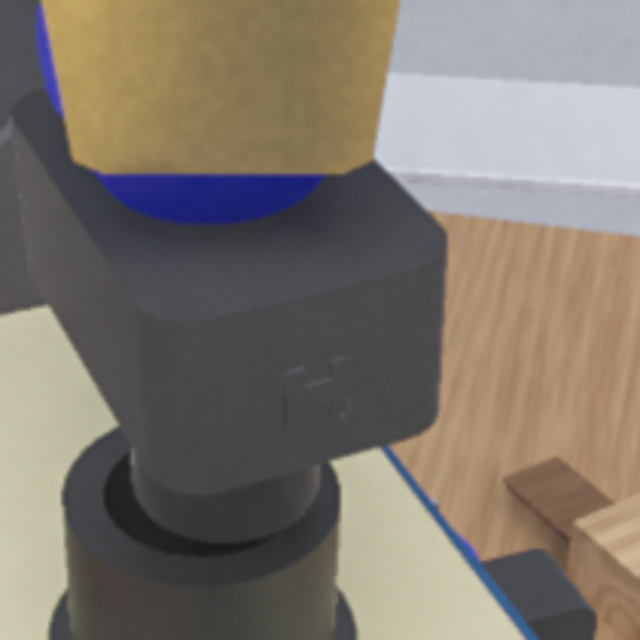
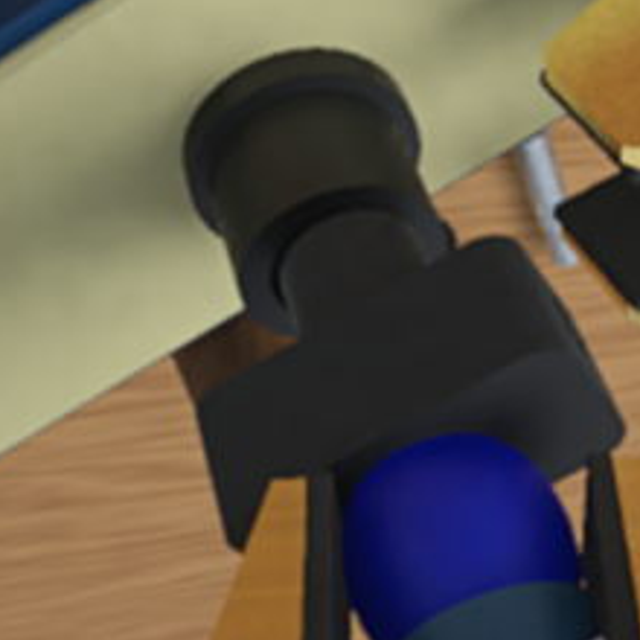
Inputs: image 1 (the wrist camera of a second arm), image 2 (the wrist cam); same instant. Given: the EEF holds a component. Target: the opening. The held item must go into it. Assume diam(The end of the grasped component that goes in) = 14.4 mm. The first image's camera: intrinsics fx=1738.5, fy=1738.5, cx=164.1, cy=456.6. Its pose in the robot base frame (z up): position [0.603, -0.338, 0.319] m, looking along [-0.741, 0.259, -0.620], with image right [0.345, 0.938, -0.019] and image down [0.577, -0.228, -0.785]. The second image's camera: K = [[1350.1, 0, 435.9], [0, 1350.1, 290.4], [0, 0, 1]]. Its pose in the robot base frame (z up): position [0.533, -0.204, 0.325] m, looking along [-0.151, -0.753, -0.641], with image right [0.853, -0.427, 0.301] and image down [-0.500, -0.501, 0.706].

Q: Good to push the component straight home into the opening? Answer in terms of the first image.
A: No. Tilt the component's tail end 2.0° right, pivoting on its tip. Shift the component 2 mm left and 1 mm farther from the camera. Then guide it straight in.
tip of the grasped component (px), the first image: (227, 484)
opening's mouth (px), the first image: (201, 491)
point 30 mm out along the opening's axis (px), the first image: (198, 145)
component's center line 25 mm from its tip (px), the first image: (215, 199)
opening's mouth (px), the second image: (343, 266)
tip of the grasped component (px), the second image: (349, 260)
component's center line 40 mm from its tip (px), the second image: (479, 611)
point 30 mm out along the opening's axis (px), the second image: (432, 506)
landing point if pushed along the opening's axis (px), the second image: (346, 251)
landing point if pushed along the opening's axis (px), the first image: (227, 496)
